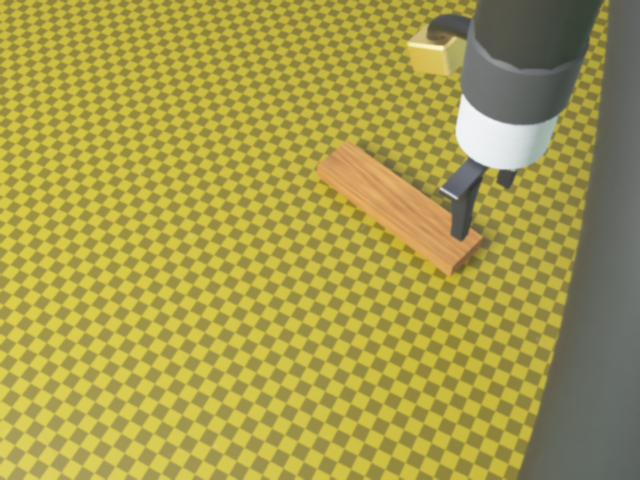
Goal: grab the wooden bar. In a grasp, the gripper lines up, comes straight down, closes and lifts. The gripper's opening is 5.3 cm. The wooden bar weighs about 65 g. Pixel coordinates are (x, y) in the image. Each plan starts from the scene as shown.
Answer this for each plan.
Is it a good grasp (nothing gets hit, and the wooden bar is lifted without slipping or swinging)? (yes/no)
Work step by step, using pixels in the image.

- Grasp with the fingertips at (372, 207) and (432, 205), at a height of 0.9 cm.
Way in: a finger hits the wooden bar at (434, 205).
Answer: no

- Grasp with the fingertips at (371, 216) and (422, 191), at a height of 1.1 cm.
Way in: clear.
The fingers overlap it by 0.6 cm from their tips.
Width at the pads: 4.4 cm
Once gripped, the pads press on it about 15° from head-on.
Weight: about 65 g
Center of mass: (396, 205), 0.0 cm horizontally from the middle of where it's gripped
The pads can hold that.
Answer: yes

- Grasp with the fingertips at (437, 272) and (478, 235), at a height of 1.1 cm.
Way in: clear.
The fingers overlap it by 0.6 cm from their tips.
Width at the pads: 4.0 cm
Once gripped, the pads press on it head-on.
Weight: about 65 g
Center of mass: (396, 205), 7.2 cm horizontally from the middle of where it's gripped
The pads can hold that.
Answer: yes

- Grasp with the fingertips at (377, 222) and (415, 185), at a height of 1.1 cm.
Way in: clear.
The fingers overlap it by 0.6 cm from their tips.
Width at the pads: 4.0 cm
Once gripped, the pads press on it head-on.
Weight: about 65 g
Center of mass: (396, 205), 0.0 cm horizontally from the middle of where it's gripped
The pads can hold that.
Answer: yes

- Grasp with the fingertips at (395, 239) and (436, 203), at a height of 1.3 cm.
Way in: clear.
The fingers overlap it by 0.4 cm from their tips.
Width at the pads: 4.0 cm
Once gripped, the pads press on it head-on.
Weight: about 65 g
Center of mass: (396, 205), 2.6 cm horizontally from the middle of where it's gripped
The pads can hold that.
Answer: yes

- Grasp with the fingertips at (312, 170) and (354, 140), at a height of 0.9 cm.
Way in: clear.
The fingers overlap it by 0.8 cm from their tips.
Width at the pads: 4.0 cm
Once gripped, the pads press on it head-on.
Weight: about 65 g
Center of mass: (396, 205), 7.8 cm horizontally from the middle of where it's gripped
The pads can hold that.
Answer: yes
